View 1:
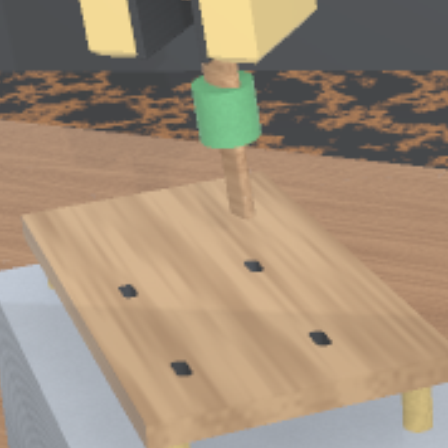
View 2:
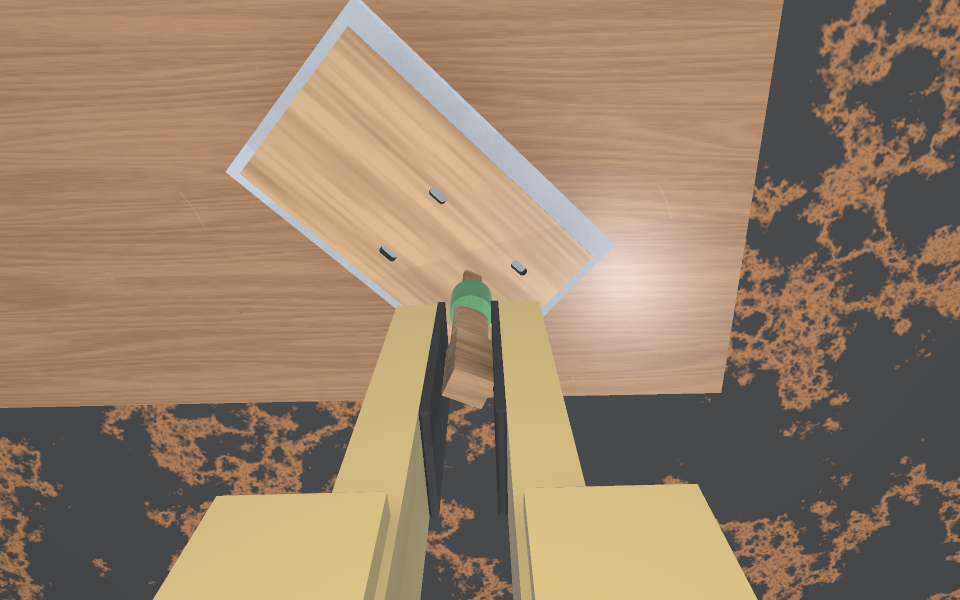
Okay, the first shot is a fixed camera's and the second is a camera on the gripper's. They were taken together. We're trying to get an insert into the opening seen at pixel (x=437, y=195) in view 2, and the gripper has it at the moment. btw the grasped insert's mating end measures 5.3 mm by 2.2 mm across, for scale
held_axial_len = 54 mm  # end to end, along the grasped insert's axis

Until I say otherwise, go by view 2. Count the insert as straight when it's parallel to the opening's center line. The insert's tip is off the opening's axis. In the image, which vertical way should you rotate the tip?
Down
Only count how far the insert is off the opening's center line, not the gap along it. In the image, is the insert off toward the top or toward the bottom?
Bottom
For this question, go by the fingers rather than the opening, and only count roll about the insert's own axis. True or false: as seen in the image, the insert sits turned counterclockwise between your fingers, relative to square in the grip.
False
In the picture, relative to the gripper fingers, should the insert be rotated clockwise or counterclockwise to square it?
It should be rotated counterclockwise.
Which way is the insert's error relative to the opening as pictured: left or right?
Right
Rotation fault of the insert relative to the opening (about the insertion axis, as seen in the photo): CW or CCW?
CCW
